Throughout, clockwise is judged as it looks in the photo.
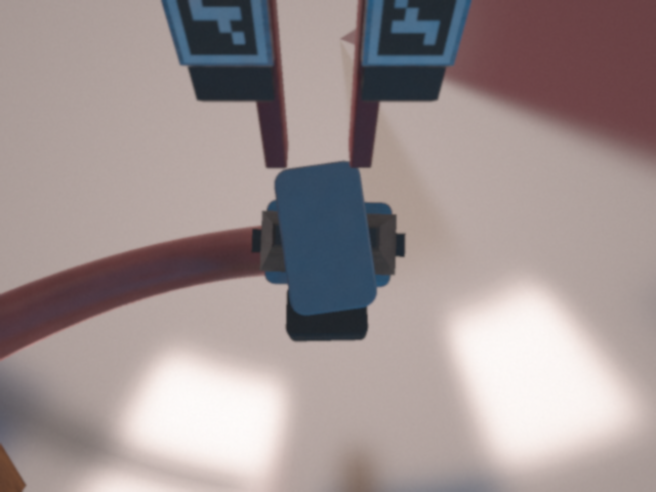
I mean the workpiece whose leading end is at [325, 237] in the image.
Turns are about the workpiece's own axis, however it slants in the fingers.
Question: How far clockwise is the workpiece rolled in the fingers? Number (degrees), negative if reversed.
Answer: -10
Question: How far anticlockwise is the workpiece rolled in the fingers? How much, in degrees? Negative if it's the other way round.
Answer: +10
